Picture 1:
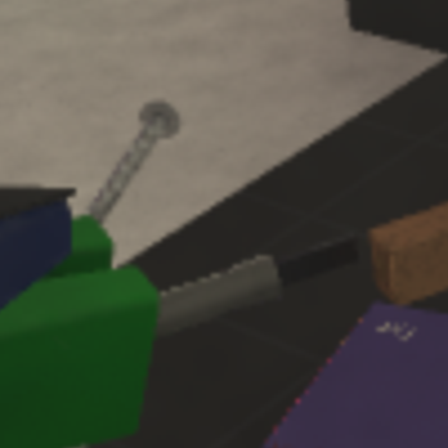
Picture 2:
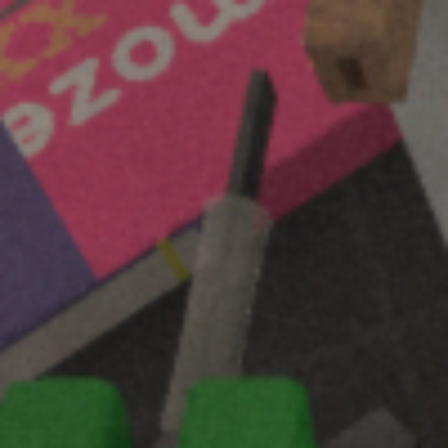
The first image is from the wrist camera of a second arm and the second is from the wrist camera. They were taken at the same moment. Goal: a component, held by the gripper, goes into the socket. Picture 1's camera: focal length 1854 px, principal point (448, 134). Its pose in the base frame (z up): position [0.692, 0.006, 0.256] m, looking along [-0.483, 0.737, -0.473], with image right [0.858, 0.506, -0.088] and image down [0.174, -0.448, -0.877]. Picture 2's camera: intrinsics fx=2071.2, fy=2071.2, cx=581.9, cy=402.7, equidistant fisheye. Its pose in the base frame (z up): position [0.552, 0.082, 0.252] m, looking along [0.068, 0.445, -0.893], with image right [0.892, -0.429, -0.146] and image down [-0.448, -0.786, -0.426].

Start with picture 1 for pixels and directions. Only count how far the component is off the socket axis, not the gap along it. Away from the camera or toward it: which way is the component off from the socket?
away
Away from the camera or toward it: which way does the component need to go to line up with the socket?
toward
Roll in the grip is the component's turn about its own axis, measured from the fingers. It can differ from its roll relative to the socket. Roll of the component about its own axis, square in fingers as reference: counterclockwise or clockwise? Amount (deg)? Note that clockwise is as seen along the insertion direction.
Hard to tell from this view: somewhere between 9° clockwise and 21° counterclockwise. A closer look or another angle would help.
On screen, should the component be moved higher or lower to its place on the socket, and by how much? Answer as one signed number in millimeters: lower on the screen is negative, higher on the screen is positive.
-4.3 mm
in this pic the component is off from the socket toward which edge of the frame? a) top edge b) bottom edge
a
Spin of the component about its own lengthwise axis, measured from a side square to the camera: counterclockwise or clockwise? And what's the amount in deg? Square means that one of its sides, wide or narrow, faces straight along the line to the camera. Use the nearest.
Hard to tell from this view: probably between 92° clockwise and 17° clockwise. A closer look or another angle would help.
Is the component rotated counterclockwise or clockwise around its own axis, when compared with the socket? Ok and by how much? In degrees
Unclear from this view: probably between 19° clockwise and 11° counterclockwise. A closer look or another angle would help.
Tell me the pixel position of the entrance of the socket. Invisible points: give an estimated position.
(382, 269)
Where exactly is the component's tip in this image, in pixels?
(355, 246)
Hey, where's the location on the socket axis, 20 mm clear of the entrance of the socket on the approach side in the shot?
(253, 315)
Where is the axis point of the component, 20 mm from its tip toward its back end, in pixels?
(229, 291)
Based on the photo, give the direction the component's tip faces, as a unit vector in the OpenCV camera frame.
[0.88, -0.29, 0.38]
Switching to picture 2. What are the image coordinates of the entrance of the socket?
(353, 74)
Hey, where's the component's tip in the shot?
(264, 81)
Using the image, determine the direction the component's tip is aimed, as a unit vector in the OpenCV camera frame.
[0.10, -0.90, 0.42]
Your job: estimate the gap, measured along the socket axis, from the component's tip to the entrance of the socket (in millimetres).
0.6 mm
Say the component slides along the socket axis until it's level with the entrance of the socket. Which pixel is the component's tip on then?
(266, 75)
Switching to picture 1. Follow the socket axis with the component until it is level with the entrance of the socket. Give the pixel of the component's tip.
(358, 245)
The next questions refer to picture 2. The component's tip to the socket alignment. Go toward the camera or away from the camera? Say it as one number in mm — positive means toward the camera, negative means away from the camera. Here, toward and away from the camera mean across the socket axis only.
2.7
